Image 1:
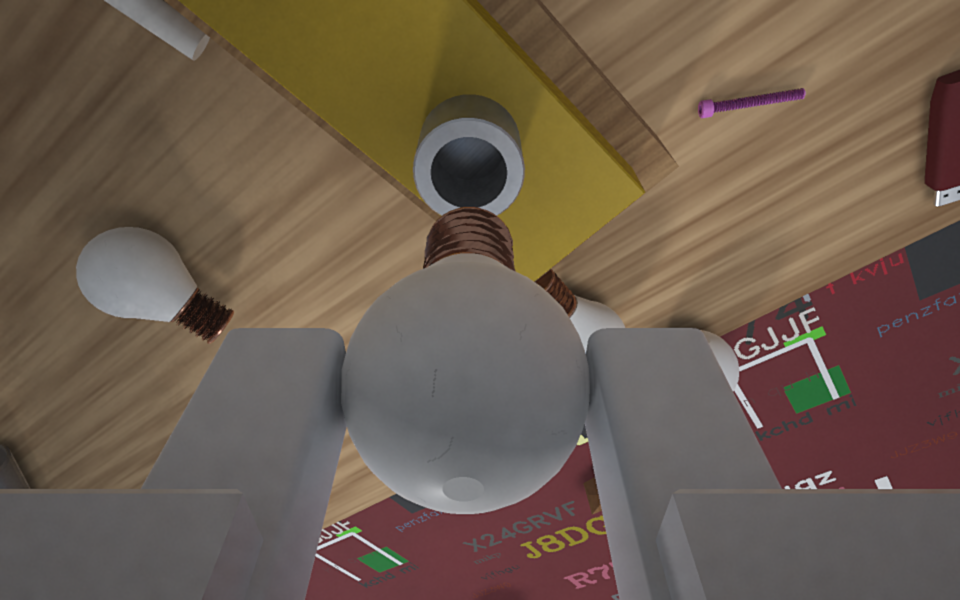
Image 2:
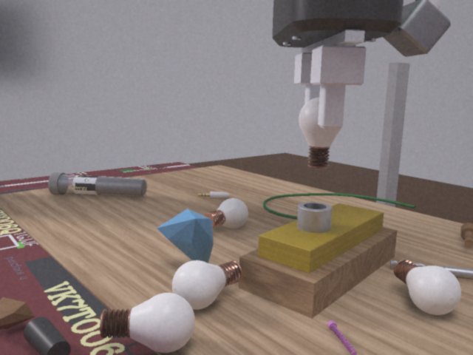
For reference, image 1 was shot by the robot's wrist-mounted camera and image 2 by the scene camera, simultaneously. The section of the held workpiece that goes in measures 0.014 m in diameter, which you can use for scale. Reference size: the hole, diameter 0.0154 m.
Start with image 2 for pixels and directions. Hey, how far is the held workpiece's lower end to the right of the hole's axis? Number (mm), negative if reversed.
0
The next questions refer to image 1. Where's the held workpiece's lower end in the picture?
[469, 243]
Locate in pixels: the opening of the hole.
[468, 174]
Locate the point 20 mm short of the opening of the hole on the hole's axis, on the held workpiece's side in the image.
[467, 223]
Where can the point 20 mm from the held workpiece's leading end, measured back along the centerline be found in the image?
[467, 323]
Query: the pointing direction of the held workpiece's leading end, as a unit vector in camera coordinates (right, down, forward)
[0.00, -0.60, 0.80]
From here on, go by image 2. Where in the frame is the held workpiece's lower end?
[318, 166]
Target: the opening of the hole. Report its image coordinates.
[315, 206]
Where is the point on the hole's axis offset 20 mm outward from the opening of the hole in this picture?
[316, 176]
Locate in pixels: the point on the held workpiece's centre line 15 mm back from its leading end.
[319, 143]
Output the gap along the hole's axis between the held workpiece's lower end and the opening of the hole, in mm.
27
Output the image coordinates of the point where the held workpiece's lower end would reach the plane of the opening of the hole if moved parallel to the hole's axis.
[315, 206]
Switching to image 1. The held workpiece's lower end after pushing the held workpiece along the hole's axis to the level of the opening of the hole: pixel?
[471, 172]
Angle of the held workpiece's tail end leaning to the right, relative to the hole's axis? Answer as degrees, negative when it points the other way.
0
